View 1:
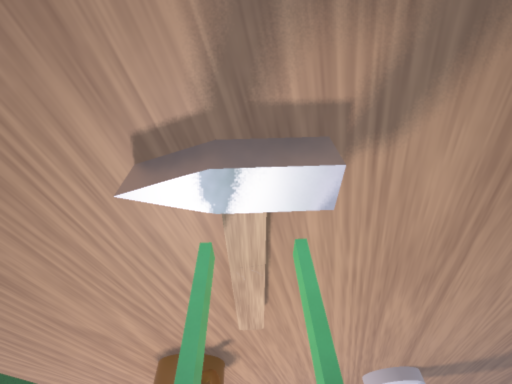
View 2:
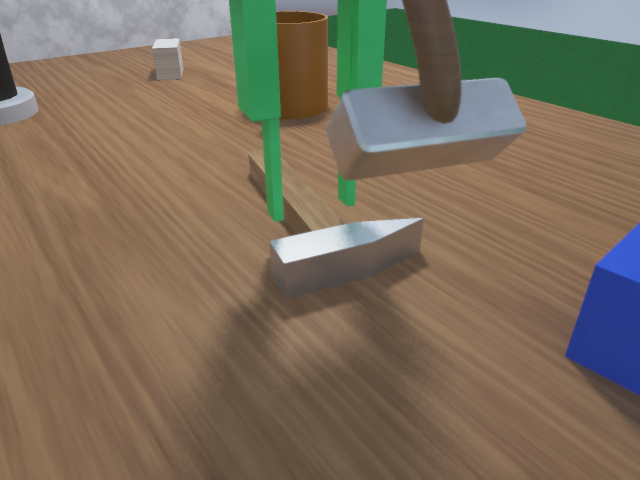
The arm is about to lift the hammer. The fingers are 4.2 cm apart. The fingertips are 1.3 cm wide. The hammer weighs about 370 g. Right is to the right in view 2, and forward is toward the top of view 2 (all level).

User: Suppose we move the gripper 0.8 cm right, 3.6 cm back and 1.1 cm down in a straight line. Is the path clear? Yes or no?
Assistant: No
